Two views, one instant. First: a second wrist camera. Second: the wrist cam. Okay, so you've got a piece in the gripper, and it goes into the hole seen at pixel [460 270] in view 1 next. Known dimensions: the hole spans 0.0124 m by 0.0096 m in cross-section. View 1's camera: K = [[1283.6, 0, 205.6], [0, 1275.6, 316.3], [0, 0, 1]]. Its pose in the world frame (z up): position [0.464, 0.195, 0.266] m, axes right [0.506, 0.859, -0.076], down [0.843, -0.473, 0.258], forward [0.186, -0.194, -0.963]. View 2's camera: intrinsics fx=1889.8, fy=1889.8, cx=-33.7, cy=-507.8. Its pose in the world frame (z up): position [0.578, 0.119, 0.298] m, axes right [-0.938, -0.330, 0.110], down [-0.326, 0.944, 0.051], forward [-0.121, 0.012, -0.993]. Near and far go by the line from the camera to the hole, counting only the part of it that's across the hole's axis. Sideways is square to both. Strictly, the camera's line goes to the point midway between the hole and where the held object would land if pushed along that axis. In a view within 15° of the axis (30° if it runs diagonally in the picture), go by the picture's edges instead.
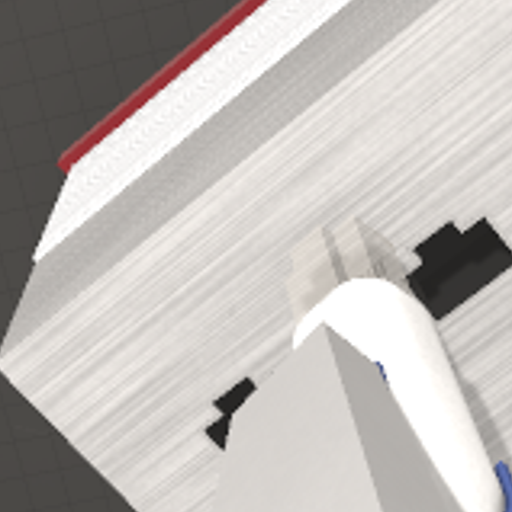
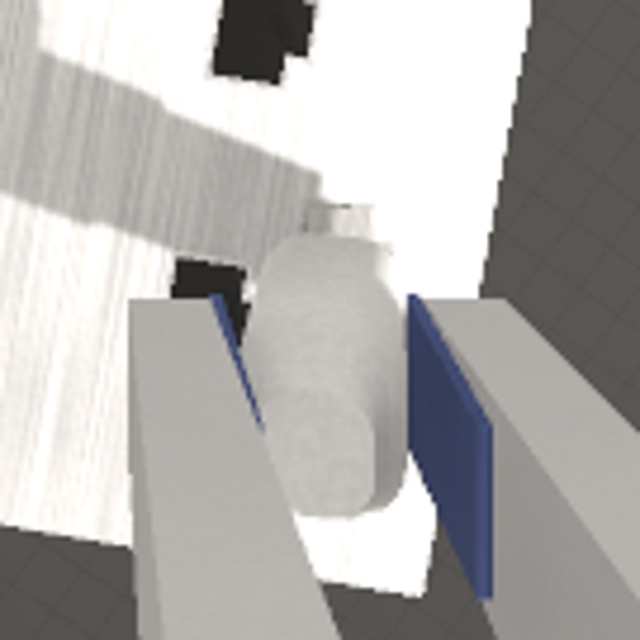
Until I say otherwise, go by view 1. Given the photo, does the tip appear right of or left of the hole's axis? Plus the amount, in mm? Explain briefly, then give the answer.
Tip at [337, 261], hole at [460, 270]
Gap along the axis ≈ 4.3 mm
Pushed straight in, it lands at [334, 250]
Its miss has a component of 105.8 px left
Scale that way ≈ 8.34 px/mm
Offset = 105.8 / 8.34 = 12.7 mm
Answer: Left, 12.7 mm

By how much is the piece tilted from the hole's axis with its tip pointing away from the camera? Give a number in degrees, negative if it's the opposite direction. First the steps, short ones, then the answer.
Tip at [337, 261]
10 mm back along its center line: [353, 308]
If it were straight, that would be at [346, 288]
The difference has a component of 21.9 px farther from the camera
At about 8.43 px/mm, that's 21.9 / 8.43 = 2.6 mm
Its back end leans asin(2.6 / 10) = 15° that way, so its tip points closer to the camera
Answer: -15

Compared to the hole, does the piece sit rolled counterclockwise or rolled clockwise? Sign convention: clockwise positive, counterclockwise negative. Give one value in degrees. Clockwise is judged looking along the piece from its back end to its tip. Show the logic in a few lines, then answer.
Across its tip, its midline runs from [304, 293] to [372, 227]
Matched to the hole, that would run from [299, 289] to [377, 232]
So it's rolled about 10° counterclockwise
Answer: -10

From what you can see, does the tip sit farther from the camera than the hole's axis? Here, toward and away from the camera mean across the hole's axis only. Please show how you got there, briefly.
View 1: tip at [337, 261], hole at [460, 270]
View 2: tip at [340, 263], hole at [201, 320]
Let g be the gap along the axis, d the offset away from view 1's camera, and s the offset to the right in view 1
s ≈ -12.7 mm
In view 1 it looks -8.1 mm out along the axis: 0.36 g + 0.93 d + 0.1 s = -8.1
In view 2 it looks -2.1 mm out along the axis: 0.44 g - 0.55 d + 0.71 s = -2.1
Solving: g = 4.4 mm, d = -9.1 mm
Answer: No
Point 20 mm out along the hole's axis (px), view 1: [495, 327]
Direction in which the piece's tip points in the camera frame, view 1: [-0.09, -0.56, 0.82]
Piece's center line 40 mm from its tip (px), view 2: [320, 409]
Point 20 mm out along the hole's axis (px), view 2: [227, 422]
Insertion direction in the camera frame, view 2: [0.01, -0.03, 1.00]
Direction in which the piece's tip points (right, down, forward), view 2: [0.23, 0.10, 0.97]
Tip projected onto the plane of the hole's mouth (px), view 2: [332, 244]

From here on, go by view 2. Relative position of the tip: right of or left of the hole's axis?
Right

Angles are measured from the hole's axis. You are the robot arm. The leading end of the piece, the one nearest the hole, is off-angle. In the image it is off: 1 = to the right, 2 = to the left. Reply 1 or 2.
1

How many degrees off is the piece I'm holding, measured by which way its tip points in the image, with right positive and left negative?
10°
